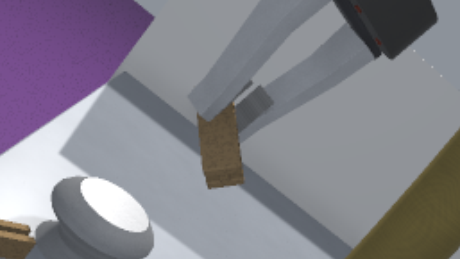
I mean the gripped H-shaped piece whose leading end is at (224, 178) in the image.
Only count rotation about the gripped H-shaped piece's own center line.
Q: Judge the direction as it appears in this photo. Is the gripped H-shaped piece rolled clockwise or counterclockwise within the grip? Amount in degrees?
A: clockwise, 23 degrees
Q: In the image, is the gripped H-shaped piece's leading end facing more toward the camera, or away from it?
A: toward
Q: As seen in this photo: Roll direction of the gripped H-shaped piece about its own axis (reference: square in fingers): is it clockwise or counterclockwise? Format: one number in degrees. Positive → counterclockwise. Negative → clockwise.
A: -23
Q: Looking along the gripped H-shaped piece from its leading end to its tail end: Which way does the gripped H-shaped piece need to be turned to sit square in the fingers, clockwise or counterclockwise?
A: counterclockwise
